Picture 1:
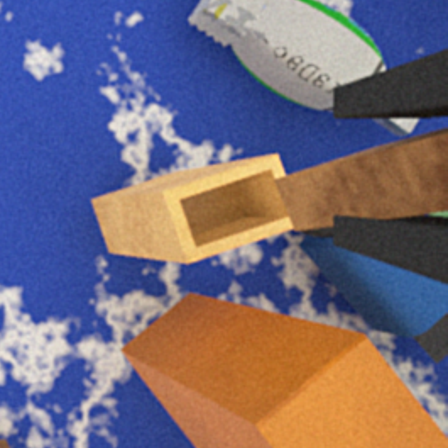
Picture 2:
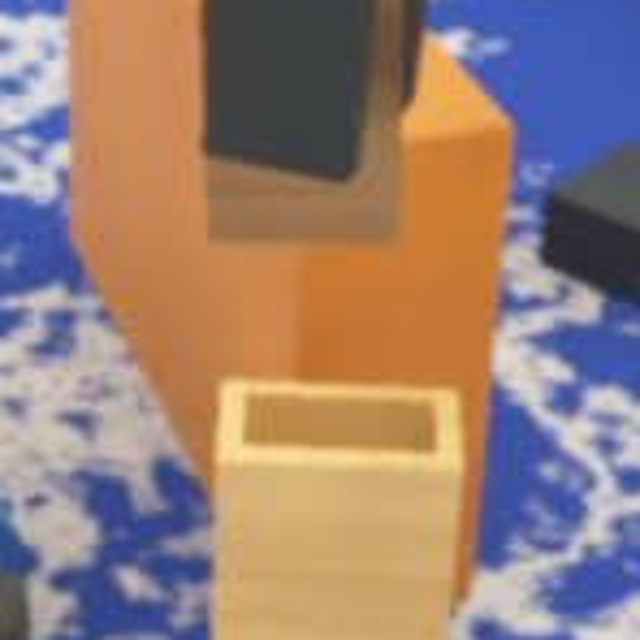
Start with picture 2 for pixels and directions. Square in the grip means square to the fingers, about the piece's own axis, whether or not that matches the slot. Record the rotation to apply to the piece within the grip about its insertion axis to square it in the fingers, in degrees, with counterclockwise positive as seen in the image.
-17°
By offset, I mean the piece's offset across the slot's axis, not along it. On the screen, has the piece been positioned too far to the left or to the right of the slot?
It has been positioned too far to the left.
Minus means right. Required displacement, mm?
-5 mm
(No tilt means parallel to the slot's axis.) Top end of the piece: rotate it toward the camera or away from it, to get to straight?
Away
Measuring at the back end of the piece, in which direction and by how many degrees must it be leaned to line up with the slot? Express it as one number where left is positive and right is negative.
-3°
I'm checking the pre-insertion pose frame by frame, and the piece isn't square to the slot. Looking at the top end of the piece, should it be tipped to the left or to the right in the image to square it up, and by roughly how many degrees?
To the right, about 3°
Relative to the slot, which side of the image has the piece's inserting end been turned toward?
Right
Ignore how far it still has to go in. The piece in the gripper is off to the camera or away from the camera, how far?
To the camera, 2 mm.
